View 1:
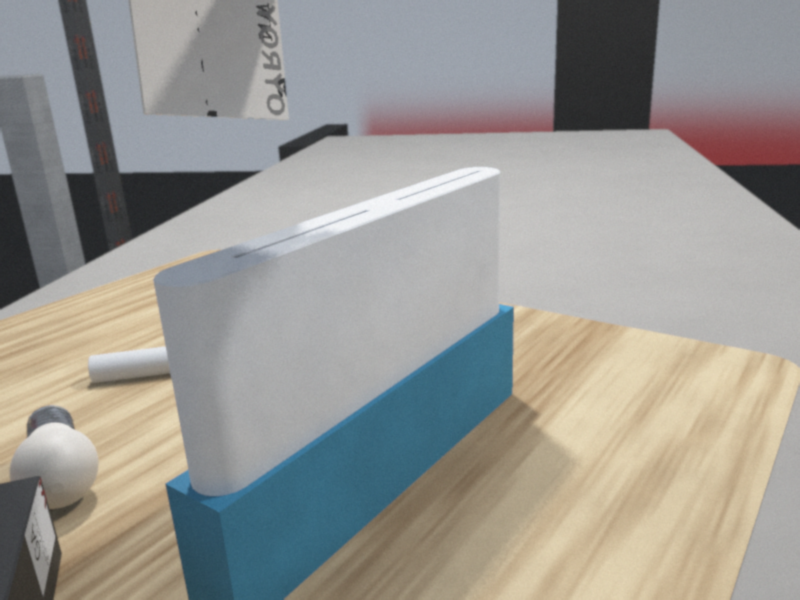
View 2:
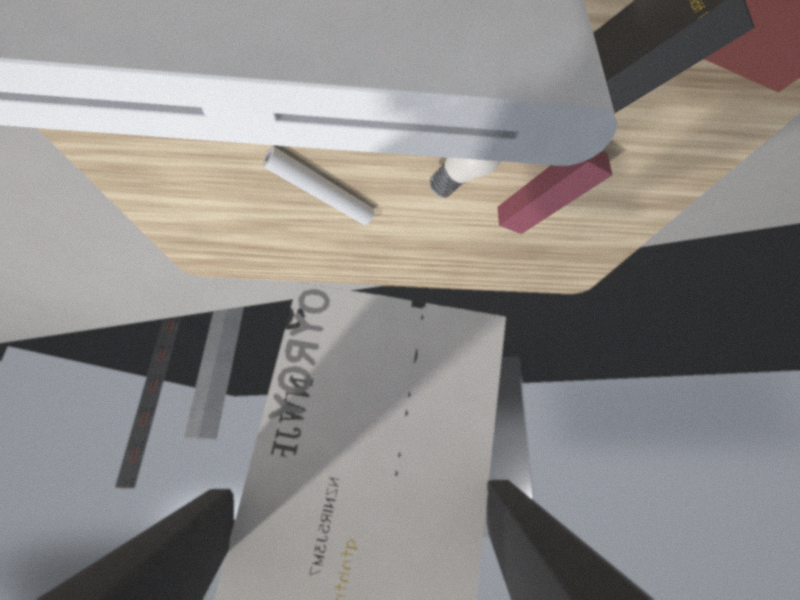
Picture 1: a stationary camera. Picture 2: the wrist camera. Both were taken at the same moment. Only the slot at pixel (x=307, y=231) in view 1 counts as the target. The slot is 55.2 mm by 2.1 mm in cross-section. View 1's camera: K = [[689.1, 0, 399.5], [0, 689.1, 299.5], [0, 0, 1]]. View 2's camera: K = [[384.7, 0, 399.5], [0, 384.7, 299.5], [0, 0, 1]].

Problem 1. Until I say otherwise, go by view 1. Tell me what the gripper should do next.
Tilt the gripped card's rear end 11.1° nearer to the camera, pivoting on its leading end. Twist it 3.3° clockwise, as seen from its rear end. Shift the gripped card 20 mm to the right and 17 mm nearer to the camera. Then slide it straight in.
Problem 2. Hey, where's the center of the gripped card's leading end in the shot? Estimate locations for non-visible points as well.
(224, 117)
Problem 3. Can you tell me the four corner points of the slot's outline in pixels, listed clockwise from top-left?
(232, 256), (364, 209), (369, 210), (237, 257)
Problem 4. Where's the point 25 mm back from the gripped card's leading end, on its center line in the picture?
(213, 26)
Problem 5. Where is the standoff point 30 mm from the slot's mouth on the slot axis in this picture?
(297, 124)
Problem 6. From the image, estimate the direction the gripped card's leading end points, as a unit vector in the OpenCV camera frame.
[0.07, 0.98, 0.18]
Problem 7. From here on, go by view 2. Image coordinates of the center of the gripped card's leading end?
(400, 299)
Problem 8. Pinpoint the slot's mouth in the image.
(398, 127)
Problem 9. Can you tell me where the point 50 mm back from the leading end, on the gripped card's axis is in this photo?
(361, 512)
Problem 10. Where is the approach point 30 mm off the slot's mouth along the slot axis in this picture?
(393, 239)
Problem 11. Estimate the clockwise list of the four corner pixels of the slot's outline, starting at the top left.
(275, 113), (517, 132), (514, 139), (277, 121)
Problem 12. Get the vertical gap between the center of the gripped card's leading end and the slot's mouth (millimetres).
31 mm
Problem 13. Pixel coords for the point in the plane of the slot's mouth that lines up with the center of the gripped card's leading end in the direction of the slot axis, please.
(403, 199)
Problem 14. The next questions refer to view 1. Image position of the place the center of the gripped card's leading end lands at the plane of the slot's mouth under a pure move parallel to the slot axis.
(238, 223)
